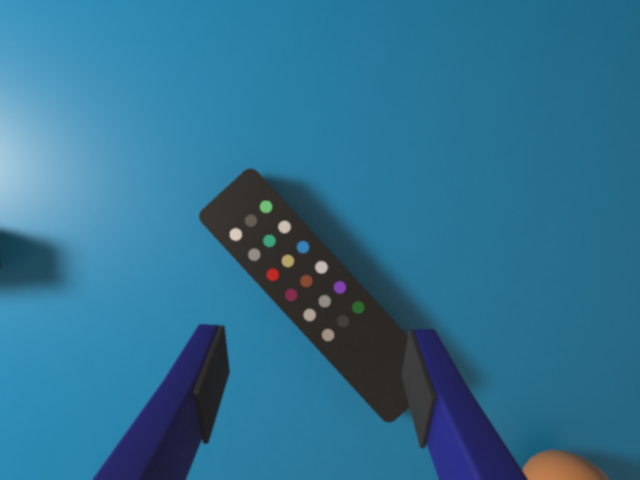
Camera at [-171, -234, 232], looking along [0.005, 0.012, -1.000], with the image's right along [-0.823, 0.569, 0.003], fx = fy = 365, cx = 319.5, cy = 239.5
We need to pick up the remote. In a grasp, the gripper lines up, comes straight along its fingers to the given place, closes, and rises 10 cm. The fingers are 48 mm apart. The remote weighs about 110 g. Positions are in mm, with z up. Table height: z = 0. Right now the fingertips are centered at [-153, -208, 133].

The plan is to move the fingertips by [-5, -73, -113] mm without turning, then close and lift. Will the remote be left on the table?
Yes
